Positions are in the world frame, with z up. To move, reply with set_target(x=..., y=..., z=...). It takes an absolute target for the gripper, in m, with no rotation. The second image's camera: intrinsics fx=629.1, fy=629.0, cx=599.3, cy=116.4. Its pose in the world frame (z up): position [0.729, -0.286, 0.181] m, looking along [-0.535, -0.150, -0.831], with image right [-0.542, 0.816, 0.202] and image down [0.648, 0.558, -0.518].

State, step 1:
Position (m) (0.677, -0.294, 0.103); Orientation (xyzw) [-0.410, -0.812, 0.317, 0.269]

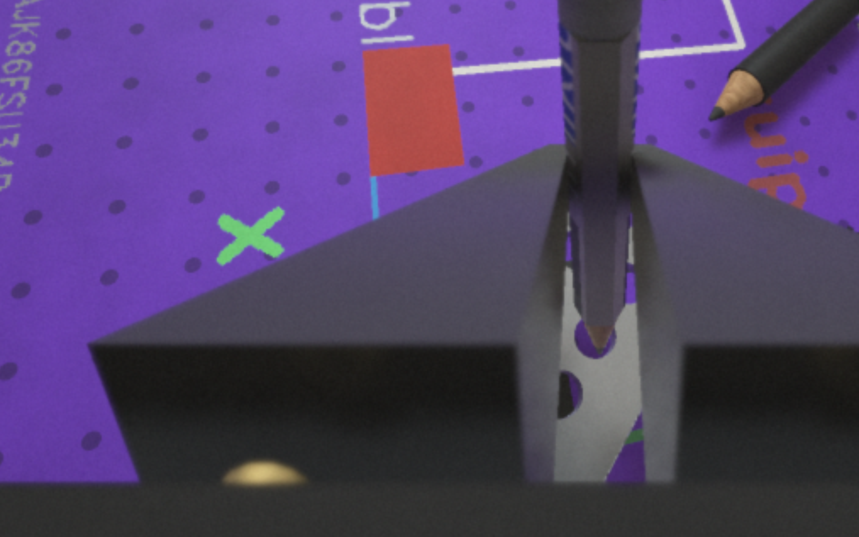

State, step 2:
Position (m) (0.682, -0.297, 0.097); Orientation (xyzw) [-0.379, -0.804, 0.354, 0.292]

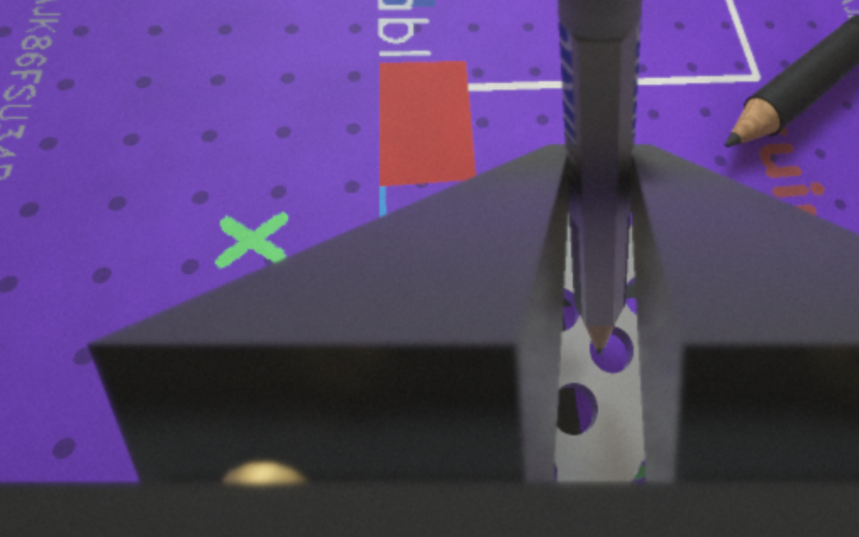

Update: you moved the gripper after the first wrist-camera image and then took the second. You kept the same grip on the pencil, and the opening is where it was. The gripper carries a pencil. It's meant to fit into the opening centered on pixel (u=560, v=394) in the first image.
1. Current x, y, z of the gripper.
(0.682, -0.297, 0.097)
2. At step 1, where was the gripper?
(0.677, -0.294, 0.103)
